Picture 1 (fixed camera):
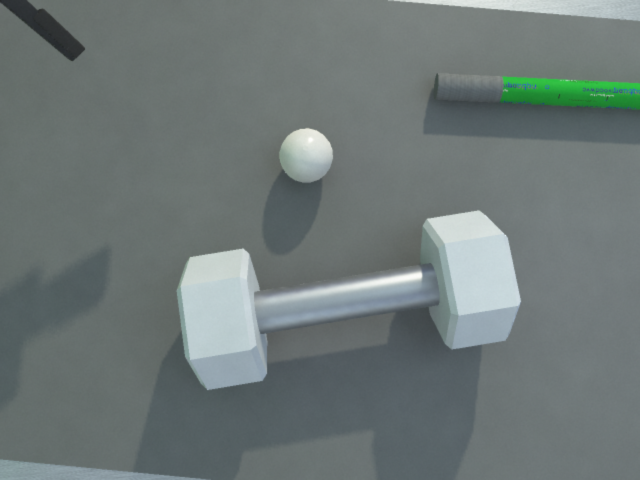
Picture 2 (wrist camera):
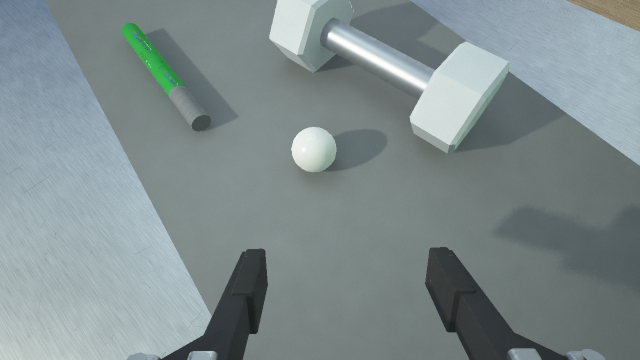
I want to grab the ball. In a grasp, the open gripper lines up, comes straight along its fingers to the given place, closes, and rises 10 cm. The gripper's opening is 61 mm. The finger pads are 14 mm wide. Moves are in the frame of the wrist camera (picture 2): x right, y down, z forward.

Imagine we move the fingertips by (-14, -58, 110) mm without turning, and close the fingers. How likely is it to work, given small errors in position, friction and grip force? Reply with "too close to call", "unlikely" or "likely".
likely

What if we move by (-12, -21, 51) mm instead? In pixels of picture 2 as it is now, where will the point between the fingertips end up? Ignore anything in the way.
(317, 202)

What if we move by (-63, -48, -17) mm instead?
(161, 135)
